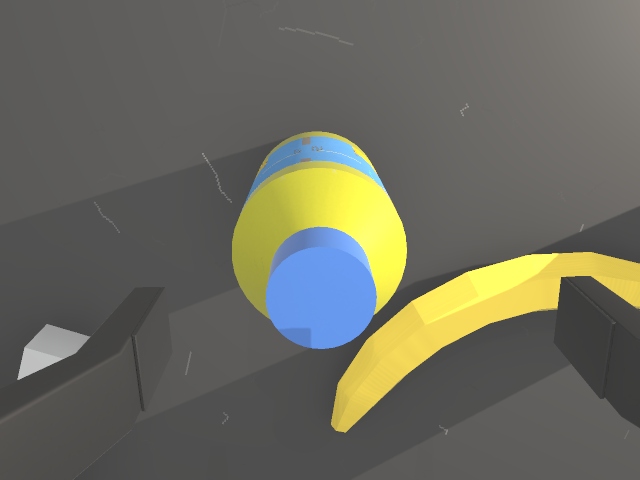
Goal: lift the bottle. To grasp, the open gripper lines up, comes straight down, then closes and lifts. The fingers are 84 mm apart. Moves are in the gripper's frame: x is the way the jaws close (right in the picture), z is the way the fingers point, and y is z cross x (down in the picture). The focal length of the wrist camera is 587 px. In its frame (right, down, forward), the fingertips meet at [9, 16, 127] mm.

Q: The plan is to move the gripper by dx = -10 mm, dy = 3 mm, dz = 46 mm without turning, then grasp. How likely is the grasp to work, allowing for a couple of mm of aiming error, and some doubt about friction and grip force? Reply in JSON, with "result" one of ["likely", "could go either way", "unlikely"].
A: {"result": "likely"}

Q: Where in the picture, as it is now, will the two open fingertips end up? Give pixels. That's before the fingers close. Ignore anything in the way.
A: [171, 260] and [458, 253]
